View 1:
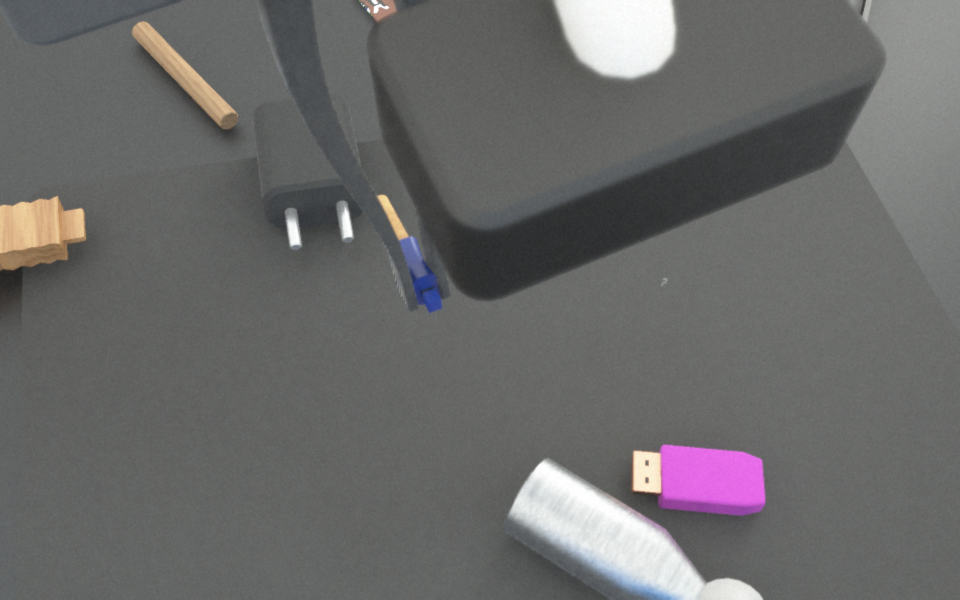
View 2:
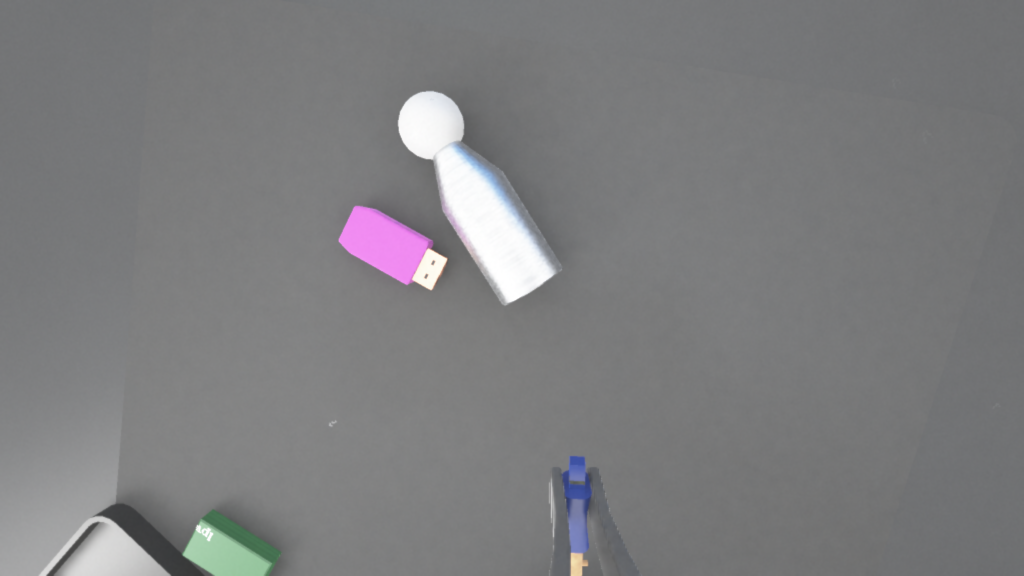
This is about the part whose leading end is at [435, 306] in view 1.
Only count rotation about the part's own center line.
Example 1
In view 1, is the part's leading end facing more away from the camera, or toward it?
toward
